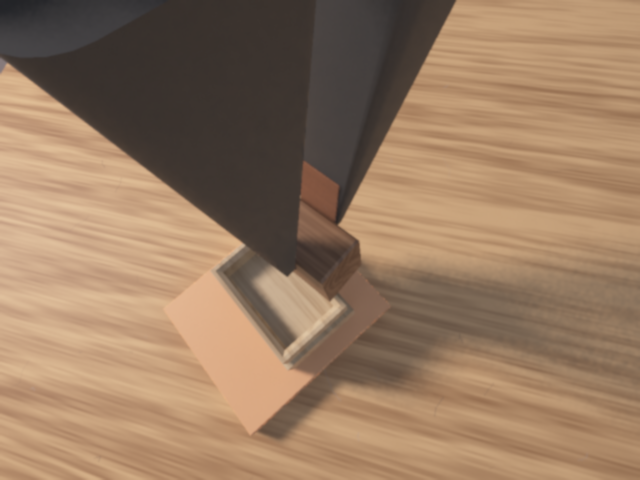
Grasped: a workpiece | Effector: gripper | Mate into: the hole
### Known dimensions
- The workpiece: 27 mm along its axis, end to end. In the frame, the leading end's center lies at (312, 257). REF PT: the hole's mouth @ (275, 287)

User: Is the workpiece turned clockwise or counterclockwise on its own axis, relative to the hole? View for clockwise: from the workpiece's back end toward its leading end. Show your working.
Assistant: Across its leading end, its midline runs from (297, 273) to (326, 241)
Matched to the hole, that would run from (295, 271) to (328, 243)
So it's rolled about 9° counterclockwise
Final answer: counterclockwise
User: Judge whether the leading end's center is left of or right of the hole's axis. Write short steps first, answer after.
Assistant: Leading end at (312, 257), hole at (275, 287)
Gap along the axis ≈ 2.0 mm
Pushed straight in, it lands at (312, 258)
Its miss has a component of 36.6 px right
Scale that way ≈ 2.28 px/mm
Offset = 36.6 / 2.28 = 16.1 mm
Final answer: right
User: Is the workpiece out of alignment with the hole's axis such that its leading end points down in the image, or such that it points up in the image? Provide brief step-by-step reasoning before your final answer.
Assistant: Leading end at (312, 257)
20 mm back along its center line: (304, 238)
If it were straight, that would be at (305, 243)
The difference has a component of 4.5 px up in the image
At about 2.51 px/mm, that's 4.5 / 2.51 = 1.8 mm
Its back end leans asin(1.8 / 20) = 5° that way, so its leading end points down in the image
Final answer: down
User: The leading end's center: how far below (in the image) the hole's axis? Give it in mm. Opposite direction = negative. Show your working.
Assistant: Leading end at (312, 257), hole at (275, 287)
Gap along the axis ≈ 2.0 mm
Pushed straight in, it lands at (312, 258)
Its miss has a component of 28.3 px up in the image
Scale that way ≈ 2.26 px/mm
Offset = 28.3 / 2.26 = 12.5 mm
Final answer: -12.5
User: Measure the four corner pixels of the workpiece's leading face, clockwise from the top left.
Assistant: (296, 219), (358, 265), (330, 299), (268, 249)
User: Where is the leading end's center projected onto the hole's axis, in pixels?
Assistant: (274, 286)
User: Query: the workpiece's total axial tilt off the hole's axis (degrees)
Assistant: 5°
